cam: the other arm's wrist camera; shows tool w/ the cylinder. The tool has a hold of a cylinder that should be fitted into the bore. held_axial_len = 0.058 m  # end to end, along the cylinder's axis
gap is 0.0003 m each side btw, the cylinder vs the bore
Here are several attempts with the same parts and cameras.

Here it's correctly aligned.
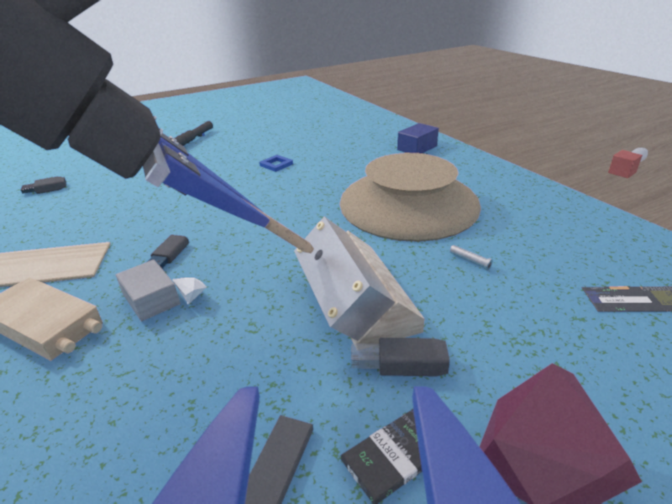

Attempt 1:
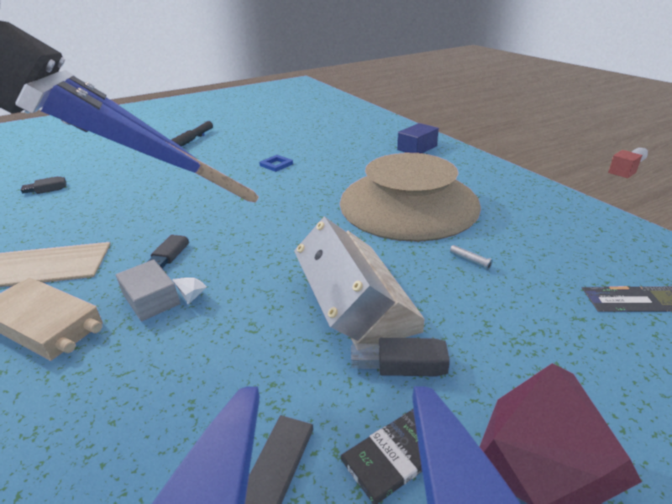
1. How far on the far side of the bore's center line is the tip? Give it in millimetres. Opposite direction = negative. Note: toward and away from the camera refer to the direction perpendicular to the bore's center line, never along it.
8.6
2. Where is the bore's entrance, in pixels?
(318, 254)
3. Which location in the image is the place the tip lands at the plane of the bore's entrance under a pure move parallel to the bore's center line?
(319, 240)
